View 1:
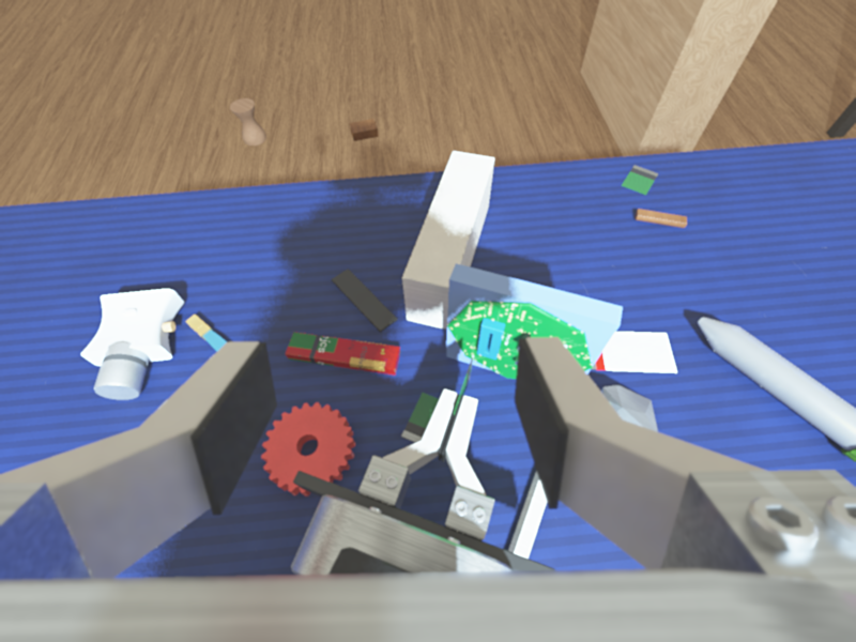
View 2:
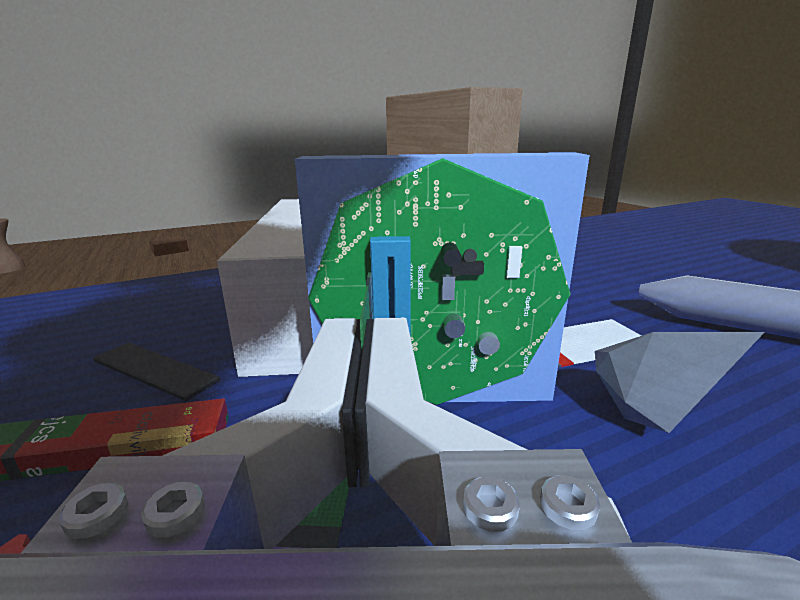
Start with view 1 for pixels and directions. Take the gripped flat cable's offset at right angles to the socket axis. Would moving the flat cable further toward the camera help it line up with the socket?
No
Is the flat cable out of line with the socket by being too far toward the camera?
Yes
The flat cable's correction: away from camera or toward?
Away from the camera.
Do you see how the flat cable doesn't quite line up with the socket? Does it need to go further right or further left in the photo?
It needs to go further right.
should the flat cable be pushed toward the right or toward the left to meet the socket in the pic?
toward the right
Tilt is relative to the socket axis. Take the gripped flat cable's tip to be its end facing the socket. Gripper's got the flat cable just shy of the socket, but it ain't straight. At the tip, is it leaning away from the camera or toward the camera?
Away
